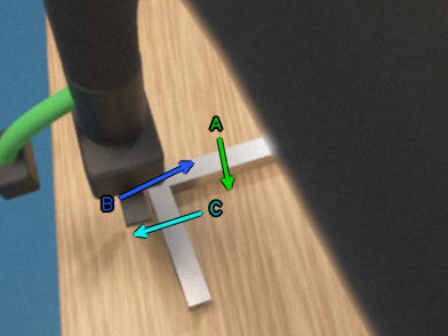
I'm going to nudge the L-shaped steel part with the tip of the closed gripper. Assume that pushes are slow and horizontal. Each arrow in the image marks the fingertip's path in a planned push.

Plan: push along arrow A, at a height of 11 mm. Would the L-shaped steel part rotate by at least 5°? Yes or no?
Yes
